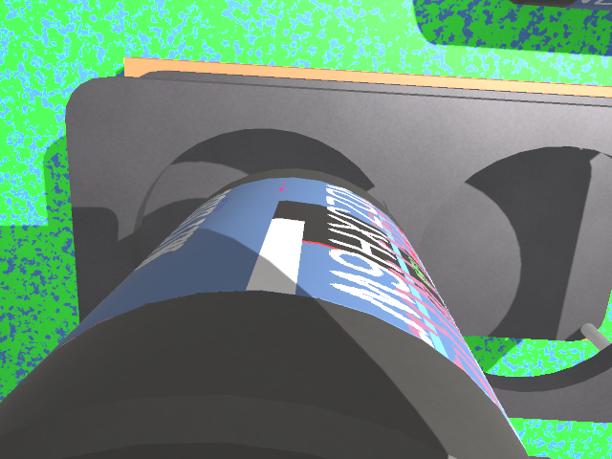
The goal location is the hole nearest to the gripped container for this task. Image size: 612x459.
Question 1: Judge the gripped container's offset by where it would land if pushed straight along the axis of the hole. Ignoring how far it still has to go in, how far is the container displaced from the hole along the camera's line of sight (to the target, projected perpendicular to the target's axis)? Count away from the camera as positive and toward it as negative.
+2 mm

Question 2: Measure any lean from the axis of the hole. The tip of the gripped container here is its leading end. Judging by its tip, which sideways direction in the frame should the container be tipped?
Left

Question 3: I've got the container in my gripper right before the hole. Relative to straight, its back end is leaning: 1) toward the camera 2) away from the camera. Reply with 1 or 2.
1

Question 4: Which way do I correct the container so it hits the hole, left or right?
left
